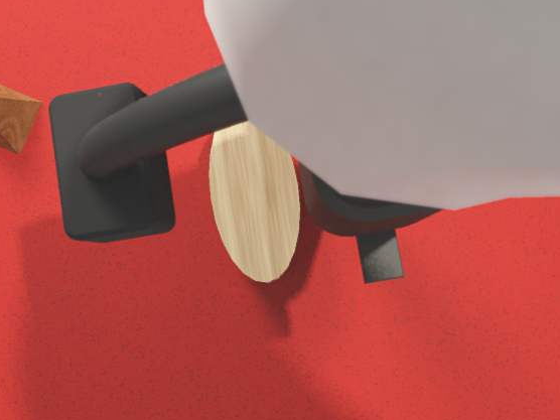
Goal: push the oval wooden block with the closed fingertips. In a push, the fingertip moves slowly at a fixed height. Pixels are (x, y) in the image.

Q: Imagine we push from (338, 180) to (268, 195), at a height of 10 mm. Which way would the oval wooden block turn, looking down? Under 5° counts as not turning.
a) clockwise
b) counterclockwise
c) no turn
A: c

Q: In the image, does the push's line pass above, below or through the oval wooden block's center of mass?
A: Through it

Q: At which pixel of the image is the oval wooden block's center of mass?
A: (255, 196)

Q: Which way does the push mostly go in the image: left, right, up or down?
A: left
